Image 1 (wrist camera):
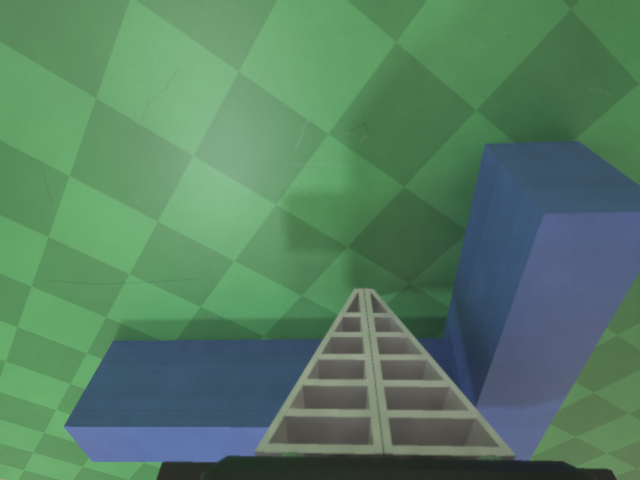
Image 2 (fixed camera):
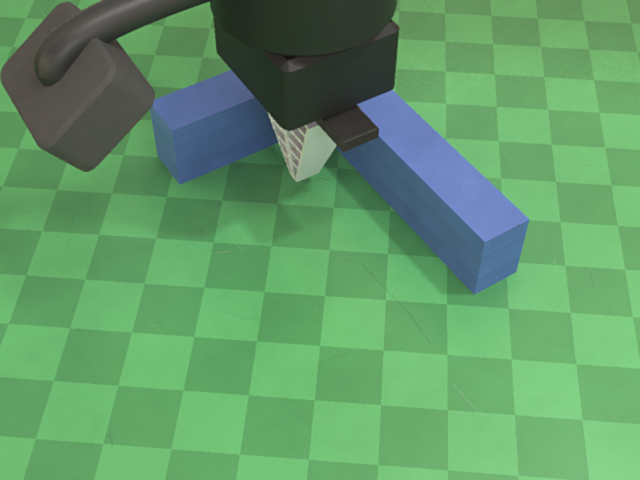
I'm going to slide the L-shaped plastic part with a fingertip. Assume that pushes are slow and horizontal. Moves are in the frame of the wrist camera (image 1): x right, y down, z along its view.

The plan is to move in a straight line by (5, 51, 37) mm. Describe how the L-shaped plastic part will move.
It slides along with almost no turn.

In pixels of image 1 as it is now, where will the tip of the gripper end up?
(364, 407)
